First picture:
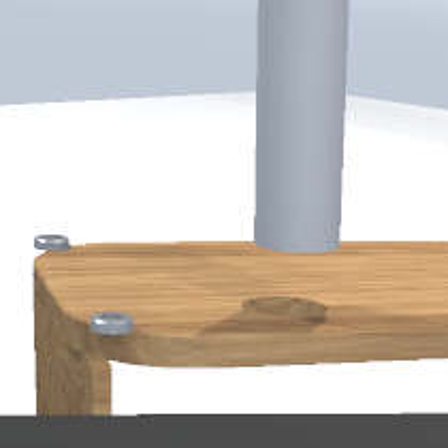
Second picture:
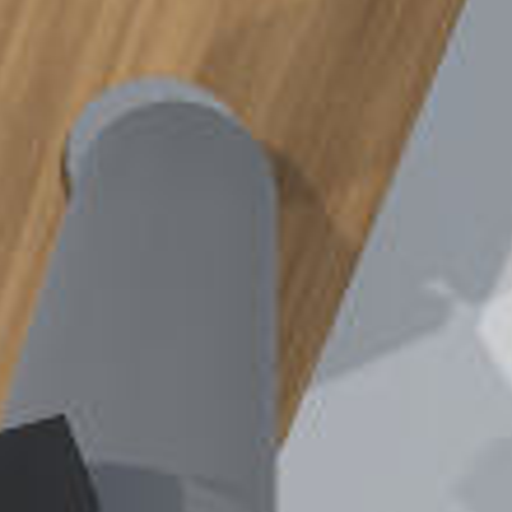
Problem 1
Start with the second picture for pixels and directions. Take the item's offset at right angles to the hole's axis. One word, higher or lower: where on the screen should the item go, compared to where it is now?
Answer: lower
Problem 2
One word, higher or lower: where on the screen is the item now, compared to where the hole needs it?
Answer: higher
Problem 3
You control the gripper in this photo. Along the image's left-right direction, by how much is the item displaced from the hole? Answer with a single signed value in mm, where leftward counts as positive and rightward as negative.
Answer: -2 mm
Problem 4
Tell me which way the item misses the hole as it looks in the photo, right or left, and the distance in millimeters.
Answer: Right, 2 millimeters
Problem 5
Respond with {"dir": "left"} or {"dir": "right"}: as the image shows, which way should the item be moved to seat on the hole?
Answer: {"dir": "left"}
